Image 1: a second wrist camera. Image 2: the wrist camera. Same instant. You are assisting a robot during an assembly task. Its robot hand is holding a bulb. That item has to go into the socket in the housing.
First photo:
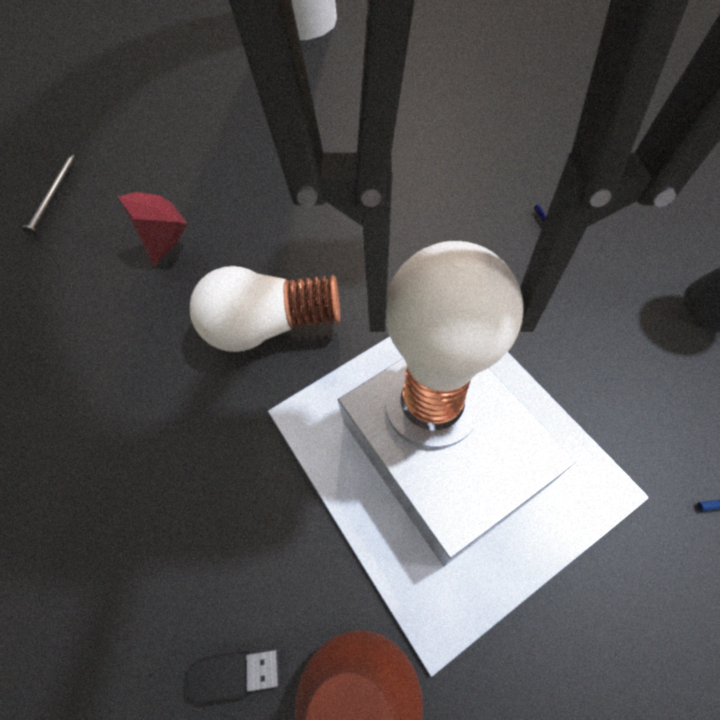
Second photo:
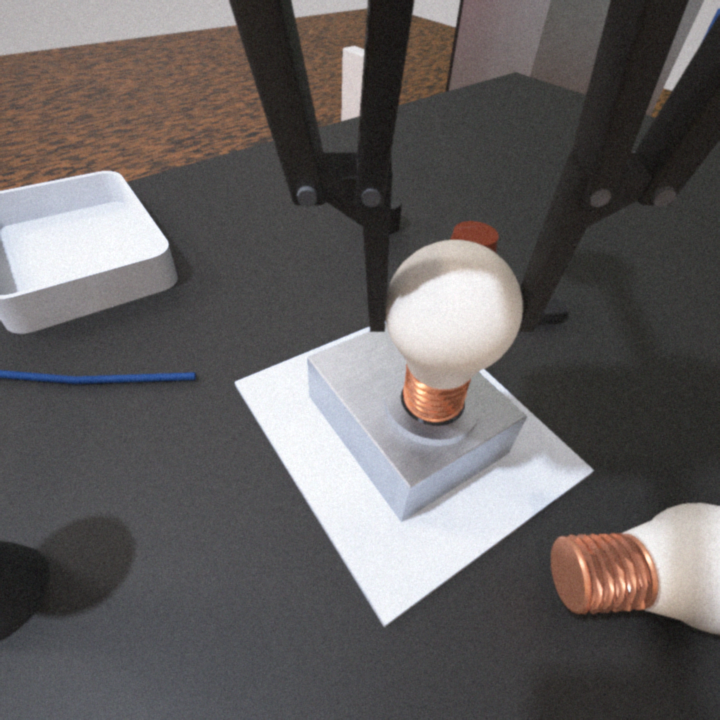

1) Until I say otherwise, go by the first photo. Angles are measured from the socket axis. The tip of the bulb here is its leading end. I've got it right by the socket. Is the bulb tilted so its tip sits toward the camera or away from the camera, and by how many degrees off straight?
Tip toward the camera, 8°
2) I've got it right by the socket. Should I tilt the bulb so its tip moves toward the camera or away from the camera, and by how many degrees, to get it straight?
Tip away from the camera, 8°
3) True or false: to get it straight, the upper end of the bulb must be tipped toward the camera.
True
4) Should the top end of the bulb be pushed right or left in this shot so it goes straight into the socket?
Left.
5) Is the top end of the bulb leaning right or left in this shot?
Right.
